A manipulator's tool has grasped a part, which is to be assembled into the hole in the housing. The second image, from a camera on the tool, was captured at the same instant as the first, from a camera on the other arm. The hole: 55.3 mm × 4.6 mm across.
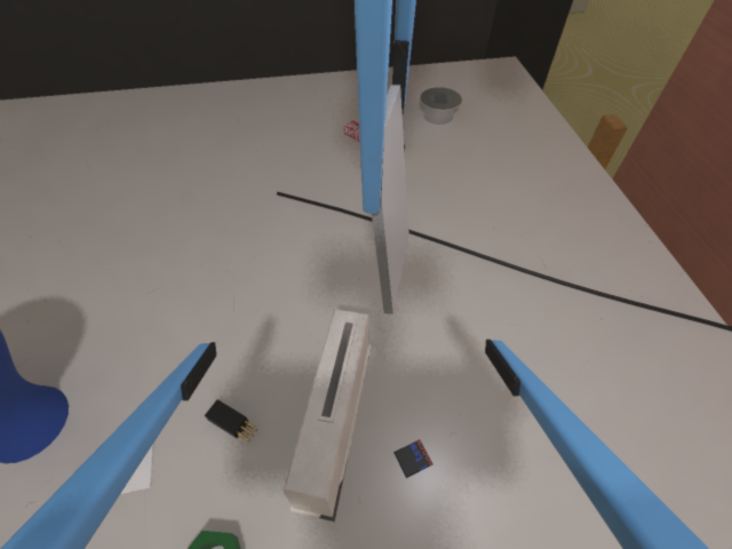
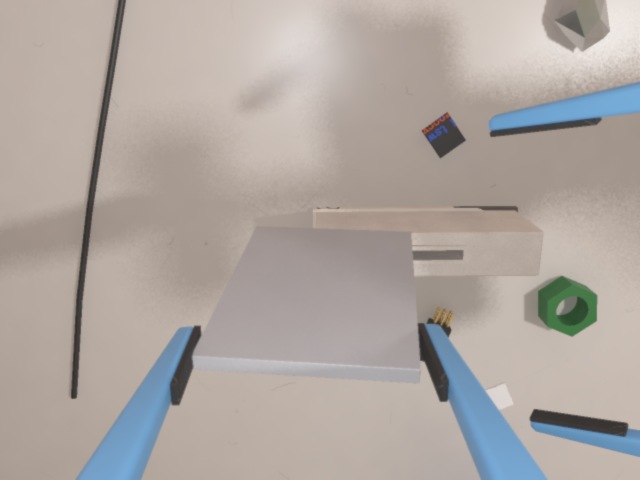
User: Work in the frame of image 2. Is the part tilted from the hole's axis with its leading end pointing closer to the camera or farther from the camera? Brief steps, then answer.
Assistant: Leading end at [332, 233]
50 mm back along its center line: [316, 308]
If it were straight, that would be at [340, 285]
The difference has a component of 15.9 px farther from the camera
At about 3.36 px/mm, that's 15.9 / 3.36 = 4.7 mm
Its back end leans asin(4.7 / 50) = 5° that way, so its leading end points closer to the camera
So: closer

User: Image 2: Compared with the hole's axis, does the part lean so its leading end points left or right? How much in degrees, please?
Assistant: right, 10°

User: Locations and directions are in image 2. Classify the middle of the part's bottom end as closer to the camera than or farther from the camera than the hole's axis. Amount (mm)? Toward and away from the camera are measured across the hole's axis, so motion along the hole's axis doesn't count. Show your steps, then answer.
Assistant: Image 2: leading end at [332, 233], hole at [401, 255]
Image 1: leading end at [397, 271], hole at [338, 366]
Let g be the gap along the axis, d the offset away from image 2's camera, and s the offset to the right in image 2
s ≈ -22.7 mm
In image 2 it looks -17.0 mm out along the axis: 0.35 g + 0.93 d + 0.11 s = -17.0
In image 1 it looks 41.5 mm out along the axis: 0.45 g - 0.01 d - 0.89 s = 41.5
Solving: g = 46.6 mm, d = -33.1 mm
So: closer, 33.1 mm
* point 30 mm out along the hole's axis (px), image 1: [335, 337]
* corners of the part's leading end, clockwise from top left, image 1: [401, 236], [408, 236], [393, 314], [383, 313]
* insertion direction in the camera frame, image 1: [0.01, 0.61, 0.79]
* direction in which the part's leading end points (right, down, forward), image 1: [0.12, 0.72, 0.68]
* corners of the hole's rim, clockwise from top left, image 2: [338, 251], [463, 250], [463, 259], [338, 261]
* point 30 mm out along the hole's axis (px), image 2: [412, 279]
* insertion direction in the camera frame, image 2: [-0.02, -0.29, 0.96]
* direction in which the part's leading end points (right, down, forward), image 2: [0.11, -0.43, 0.90]
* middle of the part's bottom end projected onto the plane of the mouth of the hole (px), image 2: [328, 203]
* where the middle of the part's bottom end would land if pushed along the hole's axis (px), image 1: [392, 322]

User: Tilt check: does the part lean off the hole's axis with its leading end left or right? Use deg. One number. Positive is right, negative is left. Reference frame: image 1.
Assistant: +7

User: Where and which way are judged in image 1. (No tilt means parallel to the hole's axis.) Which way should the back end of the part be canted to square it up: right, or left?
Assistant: It should be canted right.

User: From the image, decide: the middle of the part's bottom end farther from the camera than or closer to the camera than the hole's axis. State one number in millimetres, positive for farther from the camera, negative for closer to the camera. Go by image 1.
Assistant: +27.5
